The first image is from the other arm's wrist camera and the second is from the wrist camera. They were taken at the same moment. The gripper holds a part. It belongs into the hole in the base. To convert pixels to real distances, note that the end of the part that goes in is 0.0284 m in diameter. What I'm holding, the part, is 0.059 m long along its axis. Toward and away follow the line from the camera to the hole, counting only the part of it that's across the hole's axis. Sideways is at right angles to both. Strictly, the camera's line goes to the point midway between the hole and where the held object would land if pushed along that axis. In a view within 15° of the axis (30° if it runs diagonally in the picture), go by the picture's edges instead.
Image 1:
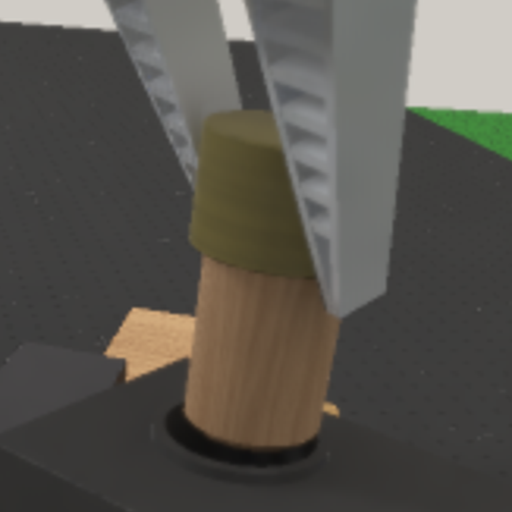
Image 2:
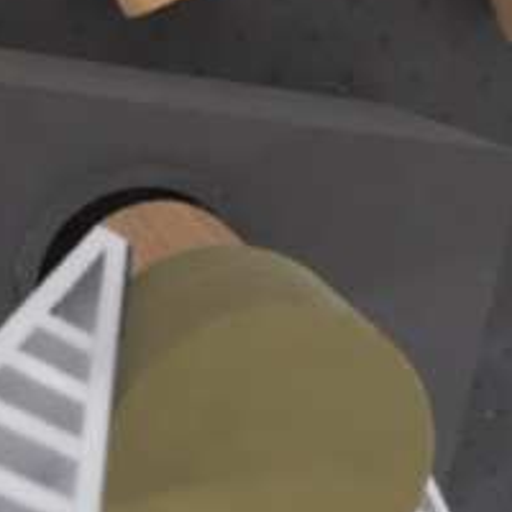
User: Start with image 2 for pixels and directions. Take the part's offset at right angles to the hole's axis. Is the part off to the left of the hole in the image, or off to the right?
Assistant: It's off to the right.
